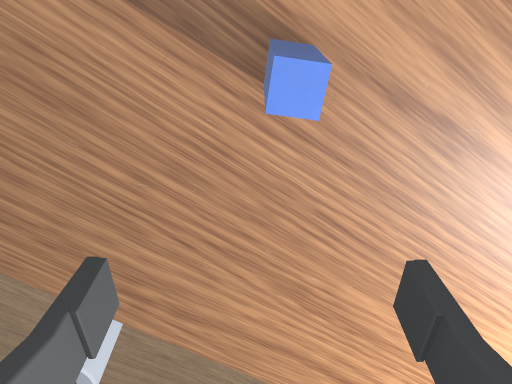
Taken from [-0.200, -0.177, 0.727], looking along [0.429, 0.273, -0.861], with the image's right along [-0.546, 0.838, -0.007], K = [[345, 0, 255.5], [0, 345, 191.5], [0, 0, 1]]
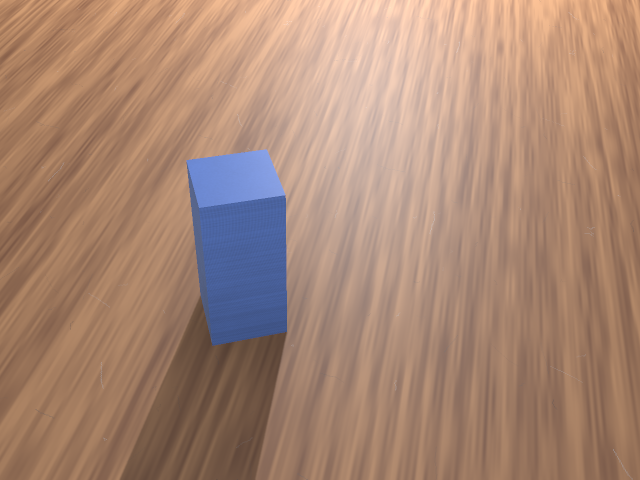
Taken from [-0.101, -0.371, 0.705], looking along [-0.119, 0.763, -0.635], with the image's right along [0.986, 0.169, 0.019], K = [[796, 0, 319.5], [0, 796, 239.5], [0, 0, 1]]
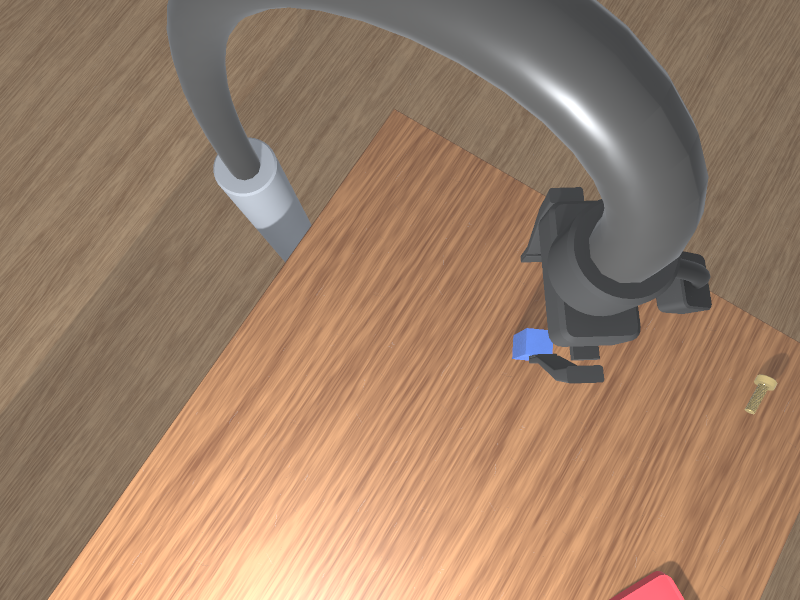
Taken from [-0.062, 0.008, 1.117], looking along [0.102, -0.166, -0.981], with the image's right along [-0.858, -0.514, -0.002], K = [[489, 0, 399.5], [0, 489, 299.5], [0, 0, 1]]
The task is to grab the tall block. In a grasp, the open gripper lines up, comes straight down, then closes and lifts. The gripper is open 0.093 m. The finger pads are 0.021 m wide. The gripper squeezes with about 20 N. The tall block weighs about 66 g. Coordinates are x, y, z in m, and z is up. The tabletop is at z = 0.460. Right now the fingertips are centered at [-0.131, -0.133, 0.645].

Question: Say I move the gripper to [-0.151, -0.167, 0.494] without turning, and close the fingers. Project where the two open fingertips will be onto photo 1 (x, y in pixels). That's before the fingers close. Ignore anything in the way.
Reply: [159, 70] and [301, 71]

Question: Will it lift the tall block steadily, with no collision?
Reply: No.
